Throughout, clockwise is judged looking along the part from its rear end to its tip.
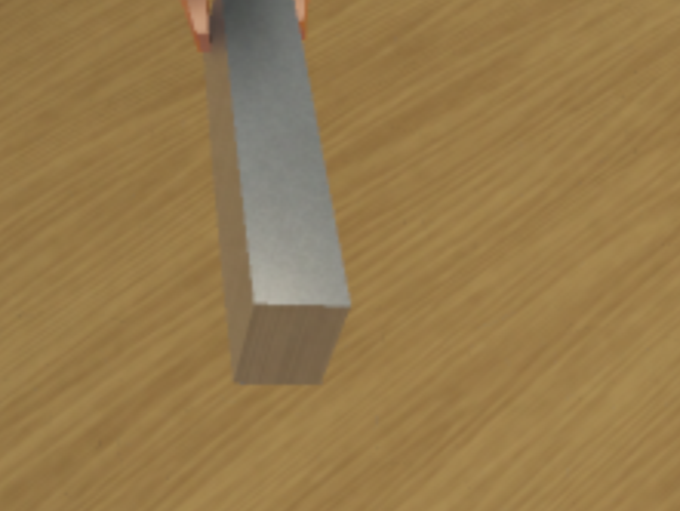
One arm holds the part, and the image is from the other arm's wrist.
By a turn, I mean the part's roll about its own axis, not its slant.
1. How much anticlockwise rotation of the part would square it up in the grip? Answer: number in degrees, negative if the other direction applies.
-15
